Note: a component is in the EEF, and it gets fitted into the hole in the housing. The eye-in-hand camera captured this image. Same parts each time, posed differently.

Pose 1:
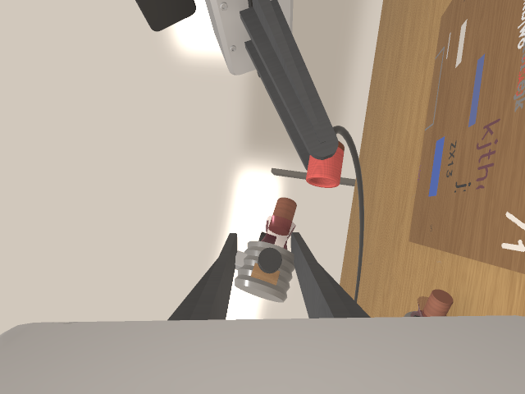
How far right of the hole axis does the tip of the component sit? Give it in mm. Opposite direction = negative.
-19.2
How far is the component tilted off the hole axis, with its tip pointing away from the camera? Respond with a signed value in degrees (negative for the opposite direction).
14
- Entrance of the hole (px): (322, 182)
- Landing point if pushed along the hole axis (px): (289, 190)
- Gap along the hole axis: 8.4 mm

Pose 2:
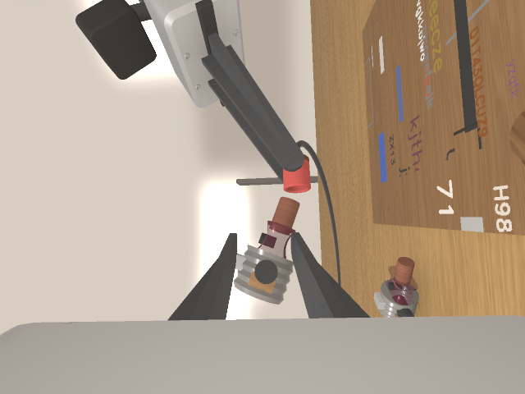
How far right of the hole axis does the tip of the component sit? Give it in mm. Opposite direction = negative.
-4.9
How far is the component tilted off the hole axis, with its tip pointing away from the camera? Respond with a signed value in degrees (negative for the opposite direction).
-1
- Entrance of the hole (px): (297, 189)
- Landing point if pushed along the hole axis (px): (289, 184)
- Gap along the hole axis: 11.4 mm
